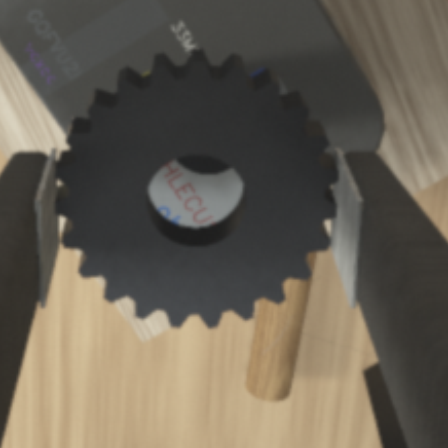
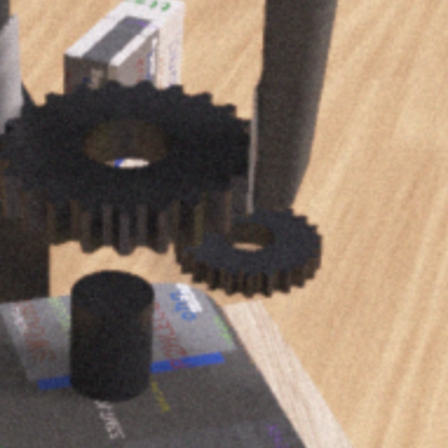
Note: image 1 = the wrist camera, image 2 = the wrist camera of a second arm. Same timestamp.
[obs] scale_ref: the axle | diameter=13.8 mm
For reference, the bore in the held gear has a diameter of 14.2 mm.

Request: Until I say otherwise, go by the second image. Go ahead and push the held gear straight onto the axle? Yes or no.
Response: No. Move the held gear 1.7 mm left and 1.2 mm farther from the camera. Then slide it straight on.
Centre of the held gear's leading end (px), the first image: (195, 182)
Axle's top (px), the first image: (208, 137)
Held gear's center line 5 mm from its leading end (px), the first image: (196, 195)
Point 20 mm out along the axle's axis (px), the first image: (208, 183)
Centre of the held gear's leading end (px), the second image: (126, 183)
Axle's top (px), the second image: (112, 293)
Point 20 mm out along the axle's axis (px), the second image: (115, 186)
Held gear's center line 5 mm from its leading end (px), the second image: (126, 155)
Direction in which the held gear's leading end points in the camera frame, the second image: [0.03, 0.82, 0.58]
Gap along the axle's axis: 21.4 mm
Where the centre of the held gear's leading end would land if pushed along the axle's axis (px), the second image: (123, 297)
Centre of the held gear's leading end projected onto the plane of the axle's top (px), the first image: (196, 133)
